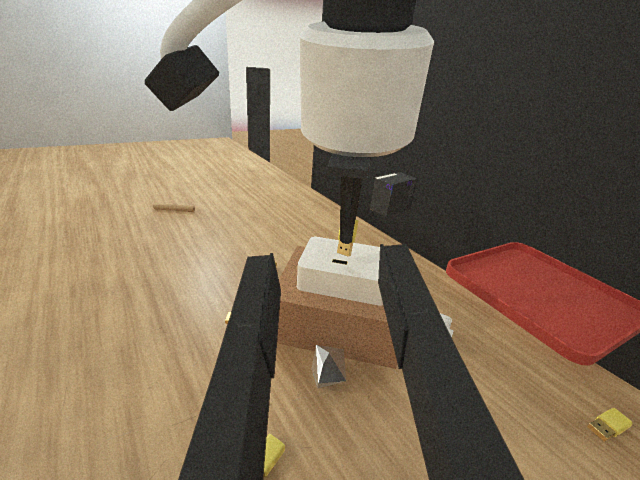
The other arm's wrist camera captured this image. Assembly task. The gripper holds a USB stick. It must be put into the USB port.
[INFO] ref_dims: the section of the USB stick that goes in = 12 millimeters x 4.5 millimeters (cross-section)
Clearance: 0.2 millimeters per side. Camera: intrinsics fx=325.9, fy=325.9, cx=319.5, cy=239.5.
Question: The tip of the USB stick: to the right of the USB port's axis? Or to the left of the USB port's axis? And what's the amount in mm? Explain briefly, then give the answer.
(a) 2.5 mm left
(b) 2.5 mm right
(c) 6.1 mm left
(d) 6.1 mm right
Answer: Tip at (343, 254), USB port at (339, 261)
Gap along the axis ≈ 8.1 mm
Pushed straight in, it lands at (342, 262)
Its miss has a component of 2.9 px right
Scale that way ≈ 1.15 px/mm
Offset = 2.9 / 1.15 = 2.5 mm
=> b
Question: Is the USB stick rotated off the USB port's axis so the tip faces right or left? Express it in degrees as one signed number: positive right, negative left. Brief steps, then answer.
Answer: Tip at (343, 254)
10 mm back along its center line: (345, 243)
If it were straight, that would be at (345, 244)
The difference has a component of 0.5 px right
At about 1.19 px/mm, that's 0.5 / 1.19 = 0.4 mm
Its back end leans asin(0.4 / 10) = 2° that way, so its tip points left
=> -2
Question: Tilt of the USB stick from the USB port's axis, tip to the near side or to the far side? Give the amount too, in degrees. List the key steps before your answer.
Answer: Tip at (343, 254)
10 mm back along its center line: (345, 243)
If it were straight, that would be at (345, 244)
The difference has a component of 1.5 px to the far side
At about 0.58 px/mm, that's 1.5 / 0.58 = 2.6 mm
Its back end leans asin(2.6 / 10) = 15° that way, so its tip points to the near side
=> Near side, 15°
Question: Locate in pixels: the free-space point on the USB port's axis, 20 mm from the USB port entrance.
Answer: (342, 241)
